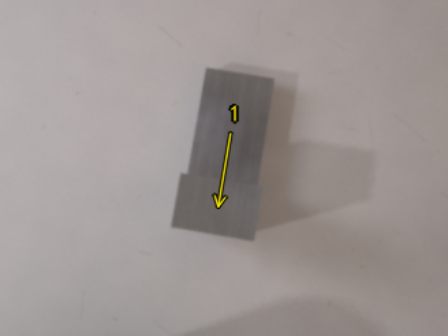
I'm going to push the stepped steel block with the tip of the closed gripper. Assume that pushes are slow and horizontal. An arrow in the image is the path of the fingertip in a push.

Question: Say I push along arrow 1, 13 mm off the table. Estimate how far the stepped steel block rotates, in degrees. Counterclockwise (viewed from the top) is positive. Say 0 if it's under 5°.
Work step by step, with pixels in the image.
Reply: The push goes from (230, 133) to (218, 206).
In the image, it goes mostly down.
The center of mass is at (222, 175).
The push's line passes through the center of mass.
Pushing down, through the center of mass, slides it with almost no turn.
Answer: 0
